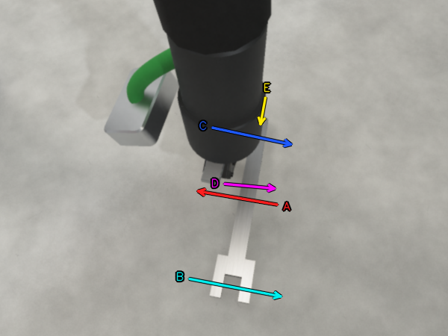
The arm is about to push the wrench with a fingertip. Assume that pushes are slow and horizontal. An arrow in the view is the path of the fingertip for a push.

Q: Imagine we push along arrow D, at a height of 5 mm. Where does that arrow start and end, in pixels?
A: From (224, 183) to (274, 188)

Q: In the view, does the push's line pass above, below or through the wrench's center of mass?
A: Above it

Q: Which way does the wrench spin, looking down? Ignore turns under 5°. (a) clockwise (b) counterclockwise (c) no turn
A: a
